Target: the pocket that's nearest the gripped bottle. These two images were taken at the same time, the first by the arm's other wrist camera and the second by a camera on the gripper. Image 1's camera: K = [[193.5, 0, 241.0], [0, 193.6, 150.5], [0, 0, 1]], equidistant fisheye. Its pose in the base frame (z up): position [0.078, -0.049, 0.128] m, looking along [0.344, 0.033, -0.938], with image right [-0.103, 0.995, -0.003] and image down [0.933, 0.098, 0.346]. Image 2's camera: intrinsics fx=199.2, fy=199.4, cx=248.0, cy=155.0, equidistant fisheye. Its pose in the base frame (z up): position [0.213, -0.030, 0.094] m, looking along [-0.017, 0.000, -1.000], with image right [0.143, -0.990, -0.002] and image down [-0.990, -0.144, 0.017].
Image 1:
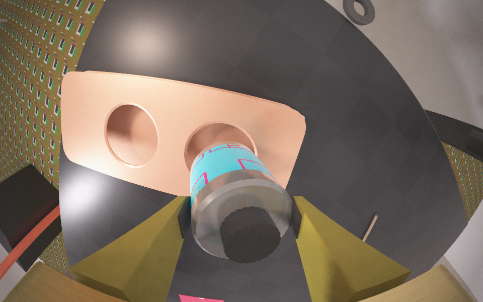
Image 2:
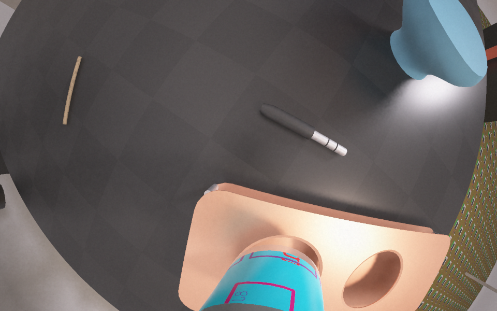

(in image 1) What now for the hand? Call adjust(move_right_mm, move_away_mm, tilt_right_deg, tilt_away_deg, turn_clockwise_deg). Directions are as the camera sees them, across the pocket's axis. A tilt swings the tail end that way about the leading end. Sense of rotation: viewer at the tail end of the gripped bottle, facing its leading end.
adjust(-6.6, -5.1, -14, 3, 0)
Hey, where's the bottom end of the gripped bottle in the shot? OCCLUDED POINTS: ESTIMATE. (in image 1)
(225, 173)
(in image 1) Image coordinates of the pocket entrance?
(220, 157)
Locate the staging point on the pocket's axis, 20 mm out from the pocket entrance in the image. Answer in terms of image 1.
(217, 168)
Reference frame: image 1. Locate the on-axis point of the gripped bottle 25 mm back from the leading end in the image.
(231, 191)
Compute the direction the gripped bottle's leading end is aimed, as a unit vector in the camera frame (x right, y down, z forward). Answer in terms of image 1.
[-0.24, -0.33, 0.91]
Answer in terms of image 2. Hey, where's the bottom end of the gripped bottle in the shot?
(273, 282)
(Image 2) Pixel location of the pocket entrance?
(278, 275)
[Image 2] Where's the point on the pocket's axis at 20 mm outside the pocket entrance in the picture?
(282, 294)
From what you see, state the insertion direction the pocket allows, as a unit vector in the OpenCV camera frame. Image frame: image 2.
[0.00, -0.02, 1.00]
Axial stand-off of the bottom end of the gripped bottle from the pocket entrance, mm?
16 mm
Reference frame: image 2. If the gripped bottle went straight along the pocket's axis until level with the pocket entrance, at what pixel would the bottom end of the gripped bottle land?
(271, 267)
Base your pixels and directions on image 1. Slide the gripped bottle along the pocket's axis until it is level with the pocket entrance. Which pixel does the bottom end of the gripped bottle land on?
(226, 165)
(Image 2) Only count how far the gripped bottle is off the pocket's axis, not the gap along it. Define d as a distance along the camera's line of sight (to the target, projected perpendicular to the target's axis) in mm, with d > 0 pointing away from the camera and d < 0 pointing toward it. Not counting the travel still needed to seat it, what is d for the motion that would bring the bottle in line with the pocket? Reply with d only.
8
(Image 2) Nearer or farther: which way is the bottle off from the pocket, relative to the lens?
Nearer
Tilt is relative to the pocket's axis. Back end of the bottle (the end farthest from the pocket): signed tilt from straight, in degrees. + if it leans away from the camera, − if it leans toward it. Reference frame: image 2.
-4°
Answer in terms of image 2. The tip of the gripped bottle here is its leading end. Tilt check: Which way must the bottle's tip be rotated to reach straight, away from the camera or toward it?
The tip must be rotated 4° toward the camera.
